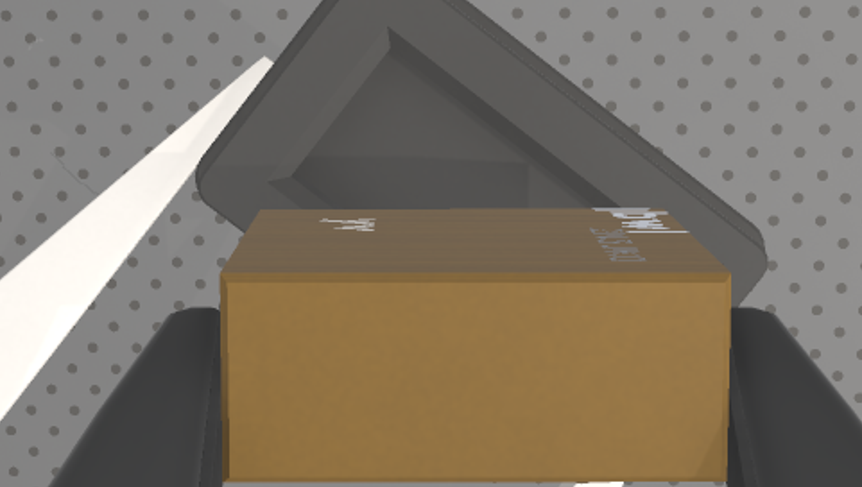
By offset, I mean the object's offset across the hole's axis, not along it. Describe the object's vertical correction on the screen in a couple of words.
Move it up
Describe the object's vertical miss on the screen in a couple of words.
Too far down
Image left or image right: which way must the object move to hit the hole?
Image right
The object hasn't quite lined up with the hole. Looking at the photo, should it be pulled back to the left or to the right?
It should be pulled back to the right.
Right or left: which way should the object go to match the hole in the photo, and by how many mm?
Right, 3 mm
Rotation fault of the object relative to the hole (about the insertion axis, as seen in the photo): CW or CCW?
CCW
